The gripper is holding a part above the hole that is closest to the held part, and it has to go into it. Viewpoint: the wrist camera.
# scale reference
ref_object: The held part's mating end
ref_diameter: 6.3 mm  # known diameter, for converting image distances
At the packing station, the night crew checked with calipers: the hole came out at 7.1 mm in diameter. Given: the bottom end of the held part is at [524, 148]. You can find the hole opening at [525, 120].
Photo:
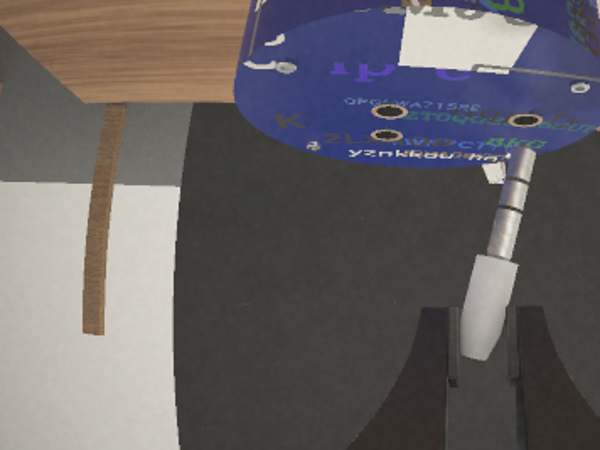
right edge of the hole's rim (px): [538, 120]
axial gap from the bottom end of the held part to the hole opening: 9 mm
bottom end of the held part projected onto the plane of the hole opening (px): [523, 115]
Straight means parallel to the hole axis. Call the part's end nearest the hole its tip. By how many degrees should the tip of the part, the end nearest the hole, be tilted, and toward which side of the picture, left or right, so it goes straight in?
14.9° to the left
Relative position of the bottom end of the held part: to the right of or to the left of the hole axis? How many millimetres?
left, 1 mm
